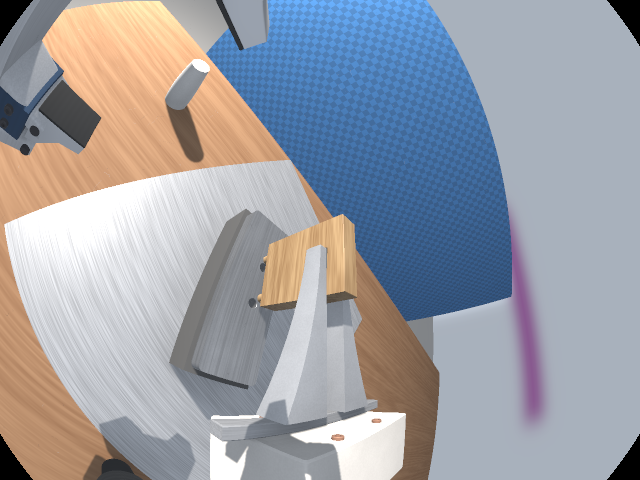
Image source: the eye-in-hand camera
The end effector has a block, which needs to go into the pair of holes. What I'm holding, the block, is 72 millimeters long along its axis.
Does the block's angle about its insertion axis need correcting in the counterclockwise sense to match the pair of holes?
No.
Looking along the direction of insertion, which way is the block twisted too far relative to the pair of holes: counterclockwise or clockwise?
counterclockwise
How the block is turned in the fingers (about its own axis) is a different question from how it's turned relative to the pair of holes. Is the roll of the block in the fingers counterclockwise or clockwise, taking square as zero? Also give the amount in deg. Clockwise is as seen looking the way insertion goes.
0.0 degrees
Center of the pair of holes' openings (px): (258, 284)
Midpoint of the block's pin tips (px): (263, 279)
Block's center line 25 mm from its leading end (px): (287, 272)
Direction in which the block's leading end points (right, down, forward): [-0.79, 0.29, 0.54]
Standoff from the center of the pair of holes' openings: 4 mm
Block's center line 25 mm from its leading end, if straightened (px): (287, 272)
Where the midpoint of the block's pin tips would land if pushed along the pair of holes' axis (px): (259, 280)
